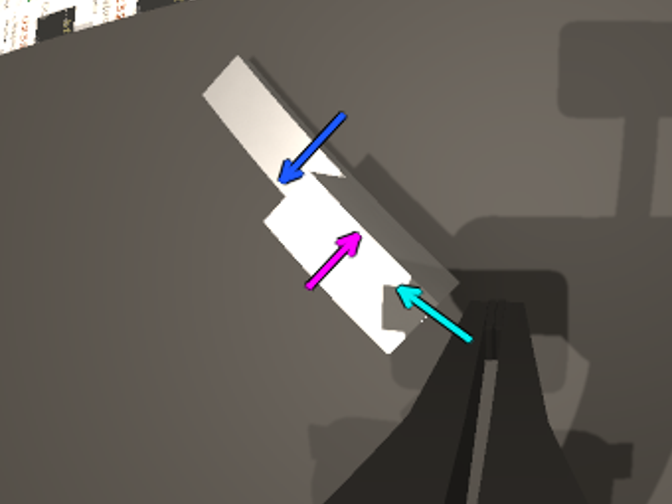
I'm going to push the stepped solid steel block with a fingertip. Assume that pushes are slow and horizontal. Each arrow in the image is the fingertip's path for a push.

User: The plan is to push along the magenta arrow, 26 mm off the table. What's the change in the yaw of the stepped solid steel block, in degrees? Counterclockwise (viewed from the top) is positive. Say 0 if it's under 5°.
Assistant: 14
